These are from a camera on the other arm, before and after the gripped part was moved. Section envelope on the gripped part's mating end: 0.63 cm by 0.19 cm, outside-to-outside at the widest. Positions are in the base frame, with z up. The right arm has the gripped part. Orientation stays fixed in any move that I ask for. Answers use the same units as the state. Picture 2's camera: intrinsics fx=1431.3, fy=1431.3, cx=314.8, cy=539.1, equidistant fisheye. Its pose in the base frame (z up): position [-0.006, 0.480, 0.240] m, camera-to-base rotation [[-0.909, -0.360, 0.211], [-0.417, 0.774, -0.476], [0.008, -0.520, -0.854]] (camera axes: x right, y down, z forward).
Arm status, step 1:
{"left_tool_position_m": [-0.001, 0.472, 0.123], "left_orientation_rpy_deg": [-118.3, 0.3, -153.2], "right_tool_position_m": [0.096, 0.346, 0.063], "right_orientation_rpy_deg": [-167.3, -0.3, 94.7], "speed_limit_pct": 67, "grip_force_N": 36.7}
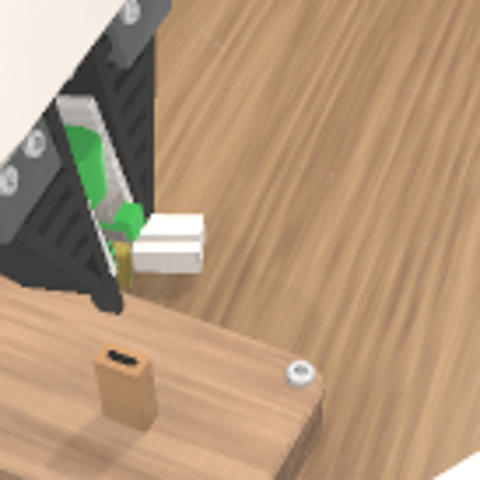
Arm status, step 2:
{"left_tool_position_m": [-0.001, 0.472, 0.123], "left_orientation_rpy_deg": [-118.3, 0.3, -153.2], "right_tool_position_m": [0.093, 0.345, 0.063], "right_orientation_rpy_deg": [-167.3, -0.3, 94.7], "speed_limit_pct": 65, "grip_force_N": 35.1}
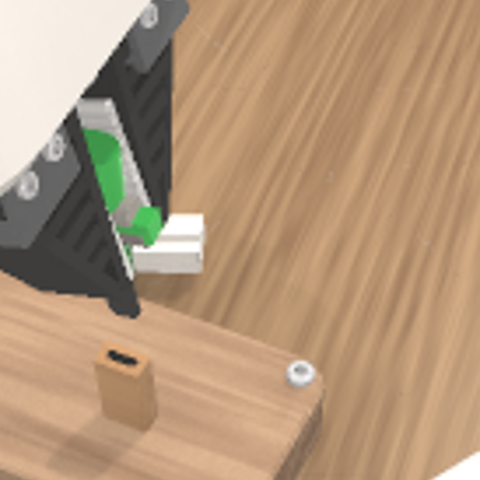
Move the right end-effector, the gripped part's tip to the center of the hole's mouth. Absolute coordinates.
[0.095, 0.345, 0.049]

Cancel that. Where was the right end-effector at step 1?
[0.096, 0.346, 0.063]
